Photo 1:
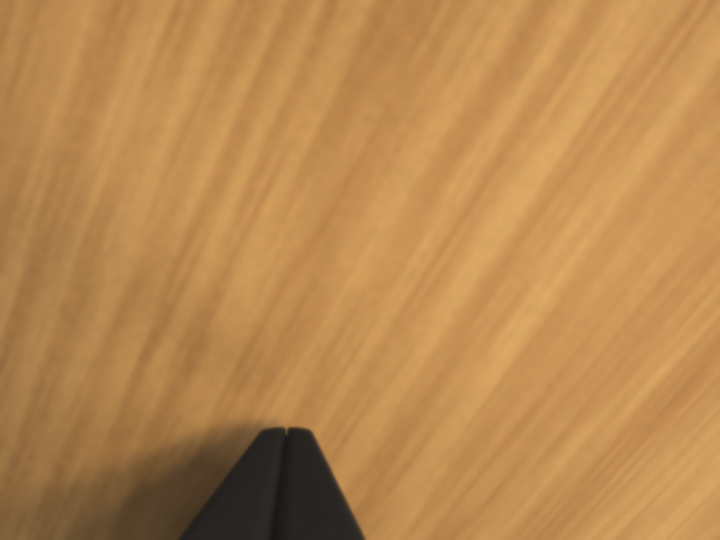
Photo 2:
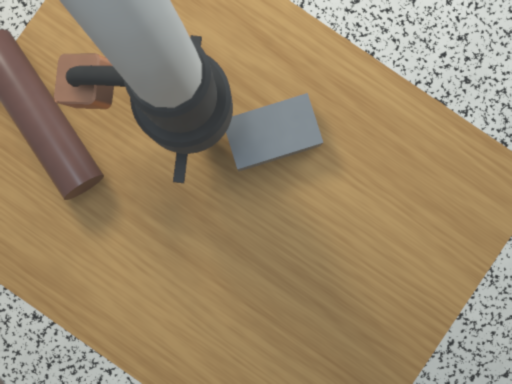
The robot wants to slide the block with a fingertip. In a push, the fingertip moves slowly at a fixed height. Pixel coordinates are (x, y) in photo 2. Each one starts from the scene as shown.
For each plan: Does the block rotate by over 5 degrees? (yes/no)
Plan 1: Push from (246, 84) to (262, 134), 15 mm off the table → yes
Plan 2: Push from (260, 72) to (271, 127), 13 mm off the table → no
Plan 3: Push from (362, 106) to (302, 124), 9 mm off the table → no
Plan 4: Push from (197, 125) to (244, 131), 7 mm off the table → no
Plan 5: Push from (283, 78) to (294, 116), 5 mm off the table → yes
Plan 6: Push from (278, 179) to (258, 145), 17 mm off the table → yes
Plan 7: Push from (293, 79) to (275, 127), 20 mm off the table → yes
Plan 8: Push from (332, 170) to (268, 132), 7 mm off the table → yes
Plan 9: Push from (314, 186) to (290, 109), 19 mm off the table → yes
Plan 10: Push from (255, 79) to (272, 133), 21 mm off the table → no
